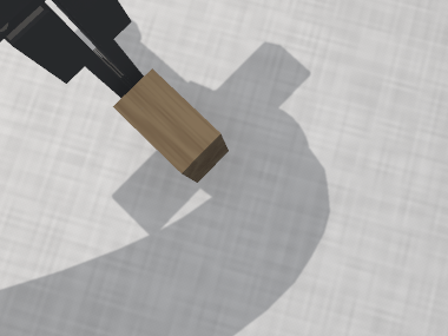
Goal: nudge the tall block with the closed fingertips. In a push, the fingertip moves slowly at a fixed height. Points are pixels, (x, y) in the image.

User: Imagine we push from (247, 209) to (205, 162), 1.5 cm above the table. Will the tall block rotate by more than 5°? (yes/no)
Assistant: no
